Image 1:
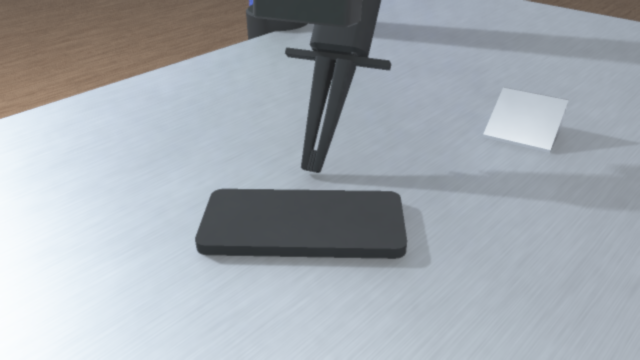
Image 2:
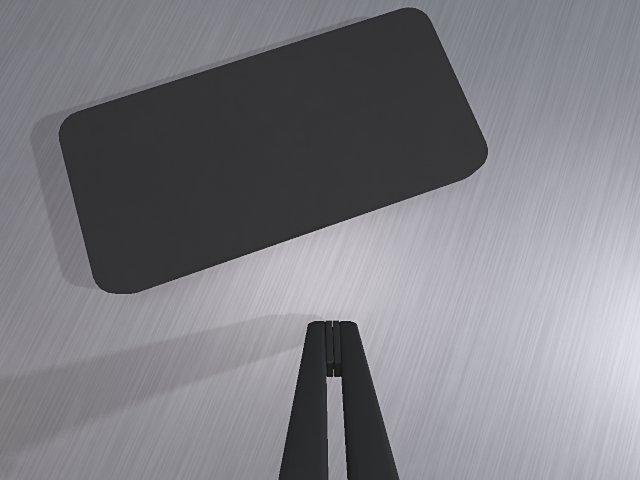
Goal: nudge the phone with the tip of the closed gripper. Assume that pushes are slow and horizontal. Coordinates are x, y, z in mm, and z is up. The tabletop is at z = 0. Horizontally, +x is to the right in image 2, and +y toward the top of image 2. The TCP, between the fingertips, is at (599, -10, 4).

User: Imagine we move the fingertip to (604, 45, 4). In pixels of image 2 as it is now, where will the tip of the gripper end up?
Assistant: (343, 167)

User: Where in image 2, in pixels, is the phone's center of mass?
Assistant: (273, 146)

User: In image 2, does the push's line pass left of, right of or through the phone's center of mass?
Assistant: Right of it

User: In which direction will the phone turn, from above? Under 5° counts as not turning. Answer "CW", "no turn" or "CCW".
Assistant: CCW

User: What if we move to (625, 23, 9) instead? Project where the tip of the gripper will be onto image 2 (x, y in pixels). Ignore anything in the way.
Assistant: (408, 228)
